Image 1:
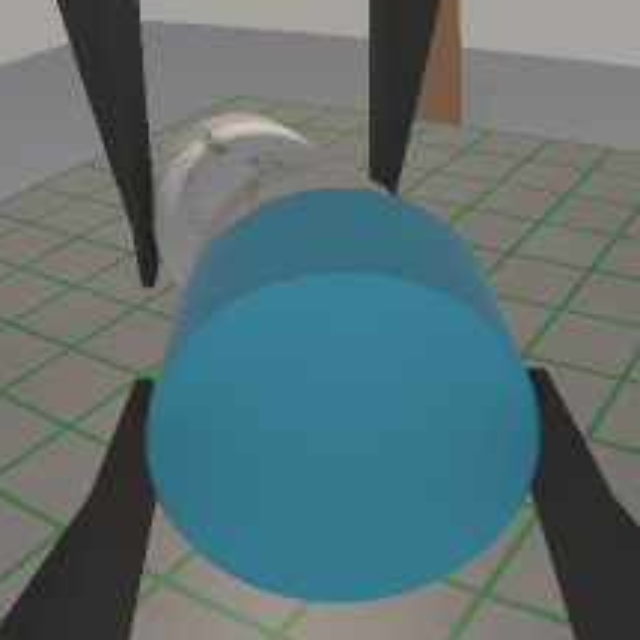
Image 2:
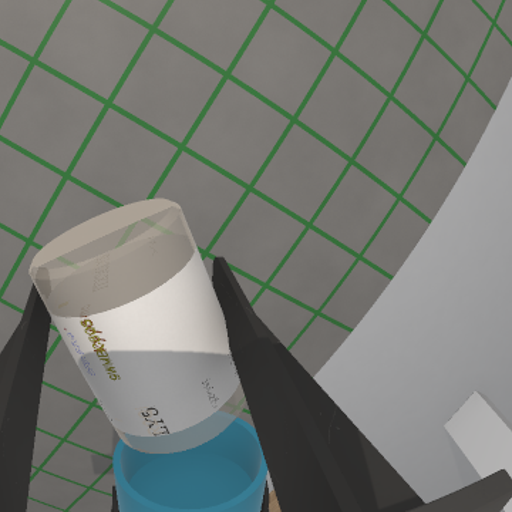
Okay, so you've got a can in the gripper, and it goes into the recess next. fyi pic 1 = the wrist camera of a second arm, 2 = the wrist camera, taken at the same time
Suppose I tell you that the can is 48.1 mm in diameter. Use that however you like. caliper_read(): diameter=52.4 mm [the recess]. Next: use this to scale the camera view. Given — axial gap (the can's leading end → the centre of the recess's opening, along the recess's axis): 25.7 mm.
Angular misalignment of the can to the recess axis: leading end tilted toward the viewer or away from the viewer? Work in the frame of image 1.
Toward
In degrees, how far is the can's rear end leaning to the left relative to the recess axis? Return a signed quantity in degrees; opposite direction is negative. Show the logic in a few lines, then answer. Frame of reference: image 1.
Leading end at (320,287)
50 mm back along its center line: (253,220)
If it were straight, that would be at (318,206)
The difference has a component of 66.0 px to the left
At about 4.0 px/mm, that's 66.0 / 4.0 = 16.5 mm
Its rear end leans asin(16.5 / 50) = 19° that way, so its leading end points to the right
Answer: 19
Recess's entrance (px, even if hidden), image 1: (337,342)
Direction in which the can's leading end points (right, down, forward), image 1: [0.35, 0.24, -0.91]
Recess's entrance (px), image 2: (191,455)
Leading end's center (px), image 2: (183,406)
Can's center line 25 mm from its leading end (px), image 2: (156,351)
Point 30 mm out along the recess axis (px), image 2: (191,397)
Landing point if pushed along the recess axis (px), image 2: (183,455)
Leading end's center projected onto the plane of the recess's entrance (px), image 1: (322,346)
